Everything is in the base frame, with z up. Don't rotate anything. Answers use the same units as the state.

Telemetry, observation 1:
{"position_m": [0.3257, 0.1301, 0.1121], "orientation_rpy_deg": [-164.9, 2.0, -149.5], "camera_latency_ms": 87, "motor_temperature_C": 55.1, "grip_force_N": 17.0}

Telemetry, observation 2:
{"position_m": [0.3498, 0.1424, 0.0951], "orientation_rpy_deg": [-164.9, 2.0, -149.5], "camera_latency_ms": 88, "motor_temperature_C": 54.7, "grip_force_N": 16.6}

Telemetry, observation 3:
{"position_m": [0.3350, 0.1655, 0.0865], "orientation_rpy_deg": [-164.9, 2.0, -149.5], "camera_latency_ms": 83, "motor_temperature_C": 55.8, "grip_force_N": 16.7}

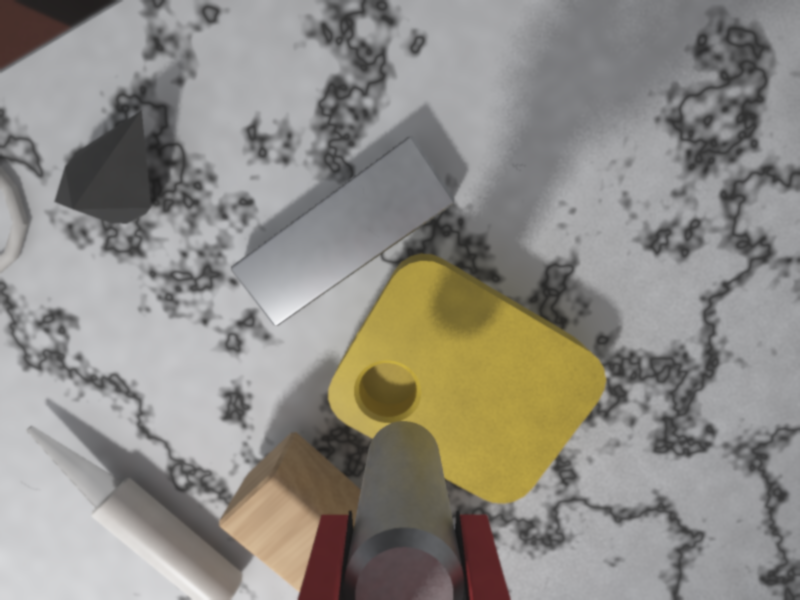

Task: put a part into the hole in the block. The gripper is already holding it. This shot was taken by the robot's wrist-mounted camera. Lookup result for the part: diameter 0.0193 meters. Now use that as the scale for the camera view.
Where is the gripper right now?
[0.3350, 0.1655, 0.0865]
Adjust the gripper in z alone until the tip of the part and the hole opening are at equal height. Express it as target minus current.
[0.0000, 0.0000, -0.0322]
